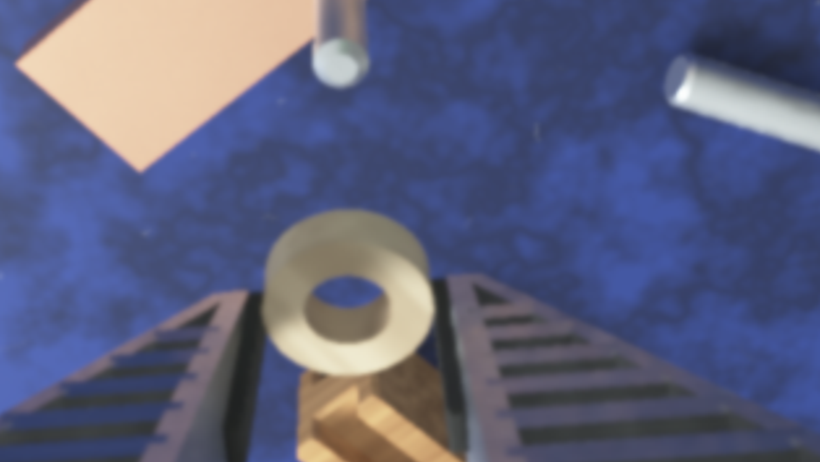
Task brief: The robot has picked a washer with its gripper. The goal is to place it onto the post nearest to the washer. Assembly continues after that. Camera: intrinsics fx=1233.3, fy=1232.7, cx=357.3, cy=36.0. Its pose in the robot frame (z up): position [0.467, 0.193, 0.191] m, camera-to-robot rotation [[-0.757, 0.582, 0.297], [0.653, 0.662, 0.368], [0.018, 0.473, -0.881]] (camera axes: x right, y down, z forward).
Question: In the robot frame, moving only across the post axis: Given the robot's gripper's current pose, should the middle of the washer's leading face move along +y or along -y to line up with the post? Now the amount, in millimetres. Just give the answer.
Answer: 1.5 mm -y
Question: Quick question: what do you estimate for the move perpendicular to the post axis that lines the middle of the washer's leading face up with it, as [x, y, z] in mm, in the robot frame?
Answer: [-0.8, -1.5, 0.0]
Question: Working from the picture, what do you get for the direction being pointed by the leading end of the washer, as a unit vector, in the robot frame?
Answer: [0.00, 0.00, -1.00]
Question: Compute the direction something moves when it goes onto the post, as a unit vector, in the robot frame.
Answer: [0.00, 0.00, -1.00]
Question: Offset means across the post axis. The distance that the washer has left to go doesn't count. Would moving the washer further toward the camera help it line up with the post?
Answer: Yes
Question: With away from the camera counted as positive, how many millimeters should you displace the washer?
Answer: -1.7 mm
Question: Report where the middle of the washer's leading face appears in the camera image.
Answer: (347, 274)
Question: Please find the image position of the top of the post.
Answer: (341, 69)
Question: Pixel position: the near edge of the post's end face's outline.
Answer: (341, 54)
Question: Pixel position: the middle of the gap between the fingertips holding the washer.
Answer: (349, 302)
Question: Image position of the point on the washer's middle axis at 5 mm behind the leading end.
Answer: (347, 308)
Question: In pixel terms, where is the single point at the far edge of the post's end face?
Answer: (341, 83)
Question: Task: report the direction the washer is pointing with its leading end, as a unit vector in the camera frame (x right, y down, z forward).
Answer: [-0.02, -0.47, 0.88]
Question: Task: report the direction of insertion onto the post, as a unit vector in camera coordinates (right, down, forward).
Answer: [-0.02, -0.47, 0.88]
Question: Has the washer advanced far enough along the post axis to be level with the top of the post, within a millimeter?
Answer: No
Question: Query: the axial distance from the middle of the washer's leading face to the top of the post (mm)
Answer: 38.2
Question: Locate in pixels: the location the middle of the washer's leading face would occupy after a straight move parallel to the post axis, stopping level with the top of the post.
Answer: (344, 80)
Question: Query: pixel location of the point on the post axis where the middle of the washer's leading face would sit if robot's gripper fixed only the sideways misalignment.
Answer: (343, 261)
